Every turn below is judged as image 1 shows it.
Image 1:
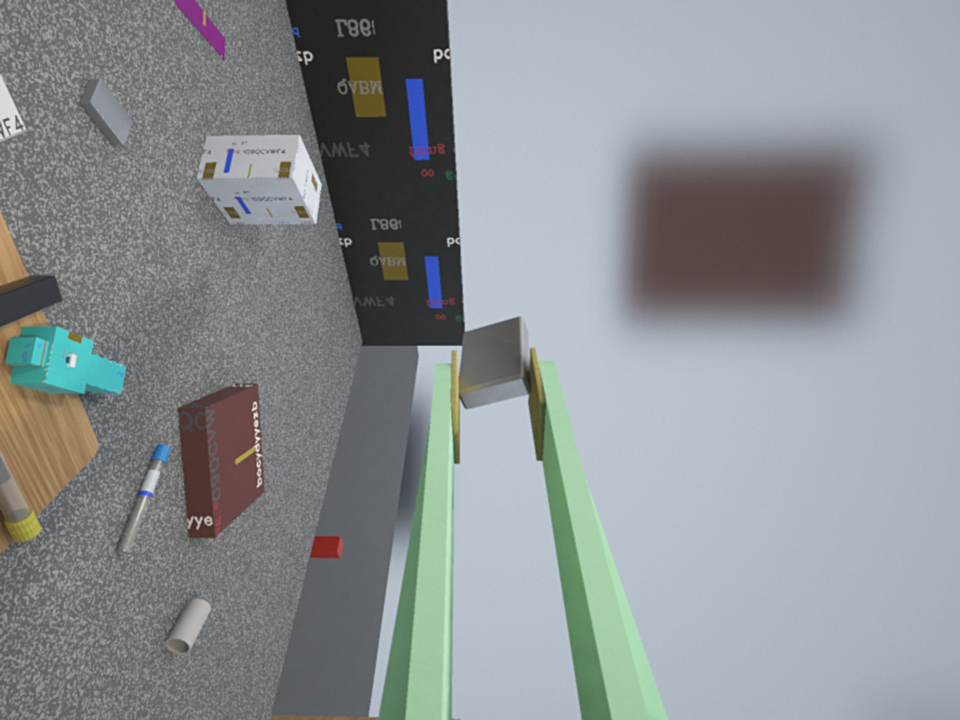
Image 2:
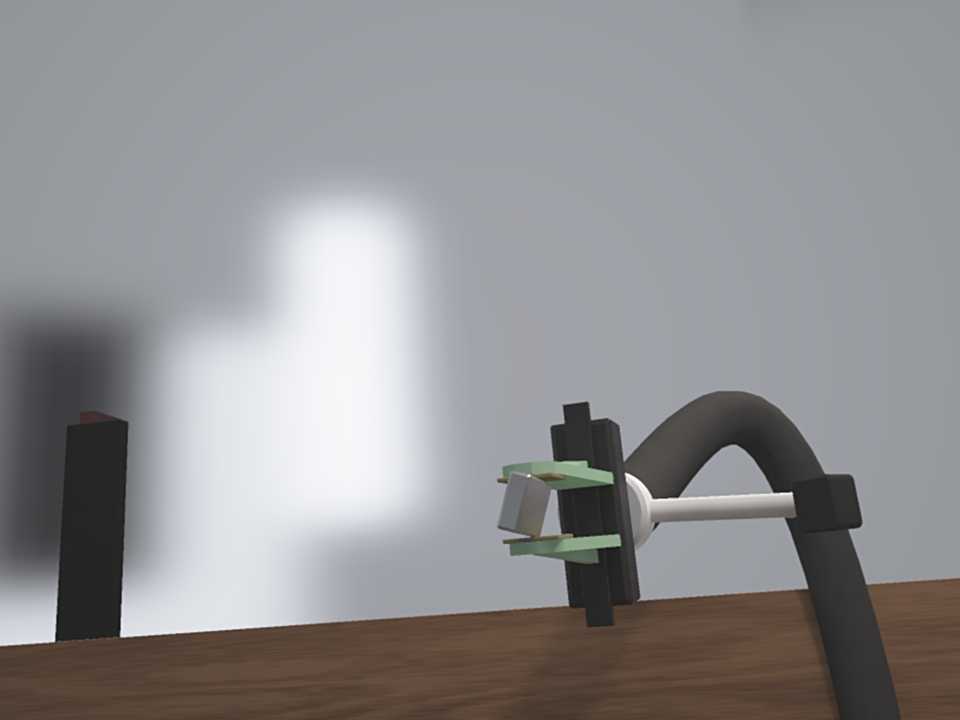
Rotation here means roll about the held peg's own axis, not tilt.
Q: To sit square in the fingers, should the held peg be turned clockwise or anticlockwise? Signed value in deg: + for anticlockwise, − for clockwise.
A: -19
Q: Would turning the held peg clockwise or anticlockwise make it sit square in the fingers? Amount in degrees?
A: 19° clockwise
